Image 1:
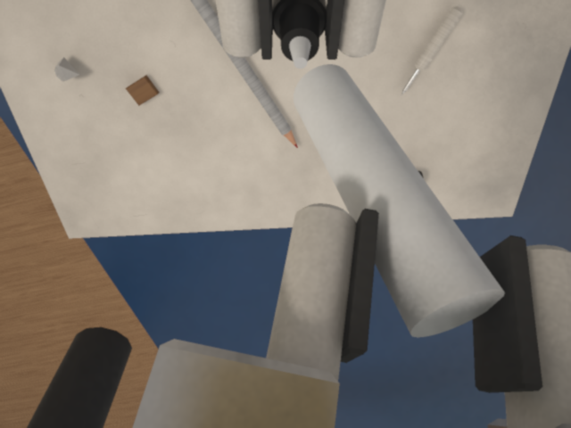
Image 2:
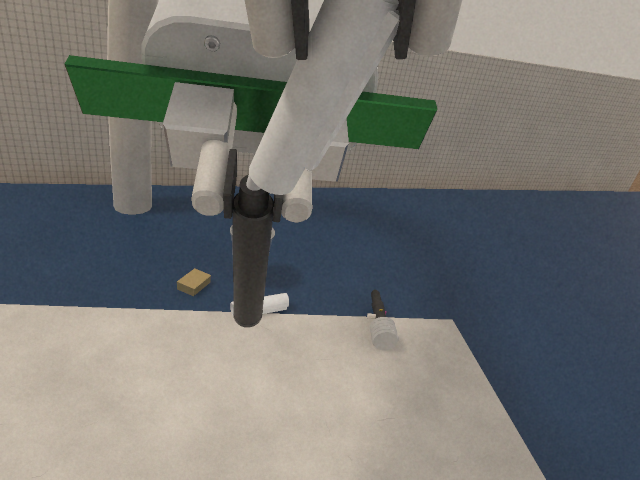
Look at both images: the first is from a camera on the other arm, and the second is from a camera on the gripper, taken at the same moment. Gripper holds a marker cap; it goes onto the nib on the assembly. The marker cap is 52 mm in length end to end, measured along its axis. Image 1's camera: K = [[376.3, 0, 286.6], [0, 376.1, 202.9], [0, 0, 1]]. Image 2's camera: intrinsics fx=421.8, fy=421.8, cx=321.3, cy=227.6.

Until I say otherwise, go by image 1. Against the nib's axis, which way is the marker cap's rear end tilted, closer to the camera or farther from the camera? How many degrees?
5° closer
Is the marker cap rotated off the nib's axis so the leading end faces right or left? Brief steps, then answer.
Leading end at x=321, y=91
50 mm back along its center line: x=447, y=299
If it were straight, that would be at x=339, y=328
The difference has a component of 107.0 px right
At about 7.25 px/mm, that's 107.0 / 7.25 = 14.8 mm
Its rear end leans asin(14.8 / 50) = 17° that way, so its leading end points left
So: left
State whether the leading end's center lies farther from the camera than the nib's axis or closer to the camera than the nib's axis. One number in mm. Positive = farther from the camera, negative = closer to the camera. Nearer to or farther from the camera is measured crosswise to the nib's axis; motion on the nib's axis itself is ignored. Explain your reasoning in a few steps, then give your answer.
Image 1: leading end at x=321, y=91, nib at x=300, y=63
Image 2: leading end at x=271, y=177, nib at x=255, y=170
Let g be the gap along the axis, d the offset away from image 1's camera, and s the offset to the right in image 1
s ≈ 4.2 mm
In image 1 it looks 6.0 mm out along the axis: 0.6 g + 0.8 d - 0.03 s = 6.0
In image 2 it looks -1.4 mm out along the axis: 0.68 g - 0.73 d + 0.05 s = -1.4
Solving: g = 3.2 mm, d = 5.2 mm
So: 5.2
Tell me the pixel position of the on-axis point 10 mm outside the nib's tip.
x=301, y=96
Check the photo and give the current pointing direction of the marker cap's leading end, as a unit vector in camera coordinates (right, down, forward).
[-0.29, -0.75, 0.60]
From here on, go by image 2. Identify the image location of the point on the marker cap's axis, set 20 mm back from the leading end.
x=301, y=118
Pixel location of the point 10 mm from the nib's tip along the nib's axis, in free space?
x=256, y=144
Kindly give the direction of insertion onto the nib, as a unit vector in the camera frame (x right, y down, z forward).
[-0.16, 0.58, 0.80]
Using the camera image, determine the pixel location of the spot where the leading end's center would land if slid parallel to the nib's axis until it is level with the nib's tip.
x=271, y=185
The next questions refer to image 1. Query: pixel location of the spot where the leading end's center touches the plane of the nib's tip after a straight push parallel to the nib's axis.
x=321, y=81
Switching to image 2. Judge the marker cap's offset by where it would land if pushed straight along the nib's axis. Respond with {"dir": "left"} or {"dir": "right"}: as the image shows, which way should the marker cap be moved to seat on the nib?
{"dir": "left"}
